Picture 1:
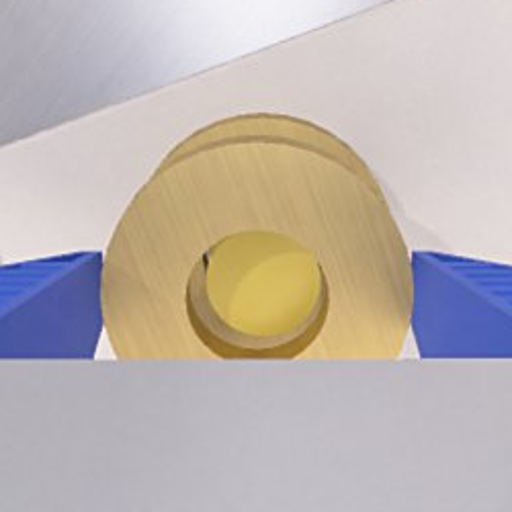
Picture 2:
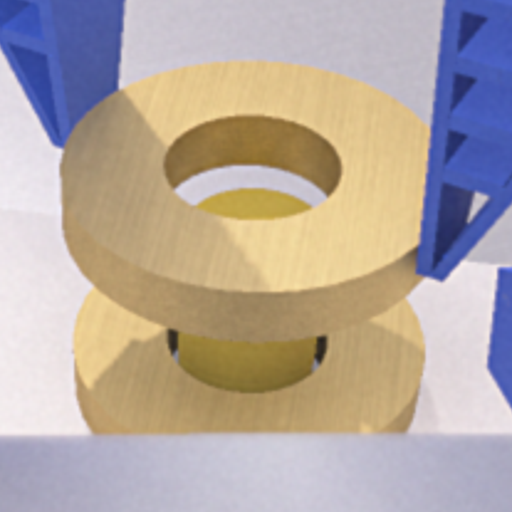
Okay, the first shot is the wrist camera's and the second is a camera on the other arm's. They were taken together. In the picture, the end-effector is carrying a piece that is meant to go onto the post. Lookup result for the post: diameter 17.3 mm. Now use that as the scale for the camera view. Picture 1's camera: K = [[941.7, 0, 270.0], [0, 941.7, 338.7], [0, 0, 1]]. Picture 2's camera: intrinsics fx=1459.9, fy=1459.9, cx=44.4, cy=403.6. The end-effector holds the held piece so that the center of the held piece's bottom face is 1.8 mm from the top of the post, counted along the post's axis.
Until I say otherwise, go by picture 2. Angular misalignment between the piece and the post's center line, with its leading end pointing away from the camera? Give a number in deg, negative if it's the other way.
0.0
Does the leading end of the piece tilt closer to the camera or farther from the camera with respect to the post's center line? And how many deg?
0.0°
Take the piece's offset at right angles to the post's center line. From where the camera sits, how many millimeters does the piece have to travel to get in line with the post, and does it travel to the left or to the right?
0.8 mm, to the right
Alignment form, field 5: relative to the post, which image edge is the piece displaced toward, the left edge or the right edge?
Left edge
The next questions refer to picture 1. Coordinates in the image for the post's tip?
(263, 282)
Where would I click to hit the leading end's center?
(257, 285)
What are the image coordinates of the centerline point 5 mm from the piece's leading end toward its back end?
(257, 295)
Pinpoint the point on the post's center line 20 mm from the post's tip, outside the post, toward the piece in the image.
(264, 326)
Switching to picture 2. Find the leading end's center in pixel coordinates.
(248, 216)
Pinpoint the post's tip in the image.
(254, 231)
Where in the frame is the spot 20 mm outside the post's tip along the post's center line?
(265, 87)
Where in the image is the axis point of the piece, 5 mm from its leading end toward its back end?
(251, 182)
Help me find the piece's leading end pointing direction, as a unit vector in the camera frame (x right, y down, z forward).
[0.04, 0.70, 0.71]
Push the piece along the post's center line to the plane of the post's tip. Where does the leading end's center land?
(248, 229)
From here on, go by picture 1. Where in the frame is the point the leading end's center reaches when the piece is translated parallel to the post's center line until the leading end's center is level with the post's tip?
(257, 281)
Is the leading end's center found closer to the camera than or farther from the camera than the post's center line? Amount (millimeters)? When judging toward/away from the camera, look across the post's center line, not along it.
0.1 mm closer
